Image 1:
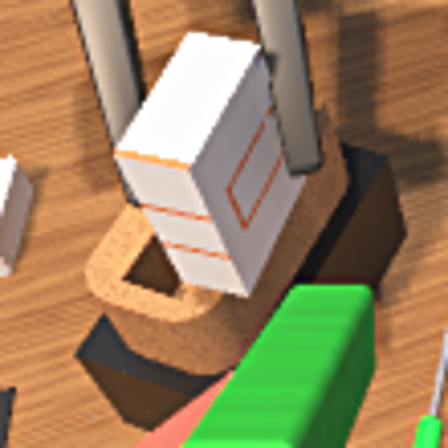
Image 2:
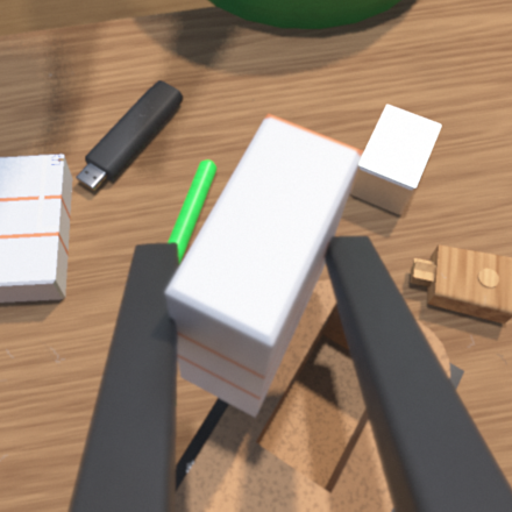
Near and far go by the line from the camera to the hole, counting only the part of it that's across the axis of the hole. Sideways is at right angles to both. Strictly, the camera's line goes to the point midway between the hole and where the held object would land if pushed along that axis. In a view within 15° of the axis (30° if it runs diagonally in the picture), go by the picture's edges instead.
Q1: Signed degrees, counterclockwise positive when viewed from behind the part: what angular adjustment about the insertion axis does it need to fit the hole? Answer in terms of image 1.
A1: -6

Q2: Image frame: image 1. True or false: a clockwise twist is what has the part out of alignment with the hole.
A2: False

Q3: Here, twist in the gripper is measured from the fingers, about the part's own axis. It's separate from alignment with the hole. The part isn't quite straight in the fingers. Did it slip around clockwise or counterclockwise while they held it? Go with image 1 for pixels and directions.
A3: It slipped around clockwise, 29 degrees.

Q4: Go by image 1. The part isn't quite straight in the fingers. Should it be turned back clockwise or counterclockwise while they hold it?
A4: It should be turned back counterclockwise, 29 degrees.

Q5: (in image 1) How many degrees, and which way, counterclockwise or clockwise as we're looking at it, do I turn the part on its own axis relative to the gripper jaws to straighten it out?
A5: 29 degrees counterclockwise

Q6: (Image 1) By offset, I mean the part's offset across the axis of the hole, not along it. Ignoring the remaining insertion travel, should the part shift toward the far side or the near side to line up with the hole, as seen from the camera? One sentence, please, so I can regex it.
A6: It should shift toward the far side.

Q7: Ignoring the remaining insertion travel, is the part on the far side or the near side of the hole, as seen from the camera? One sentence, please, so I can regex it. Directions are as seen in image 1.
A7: It is on the near side.

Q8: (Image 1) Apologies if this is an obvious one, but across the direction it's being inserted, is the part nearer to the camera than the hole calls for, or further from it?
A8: nearer

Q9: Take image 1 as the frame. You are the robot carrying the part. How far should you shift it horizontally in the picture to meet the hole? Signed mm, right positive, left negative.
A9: -11.5 mm
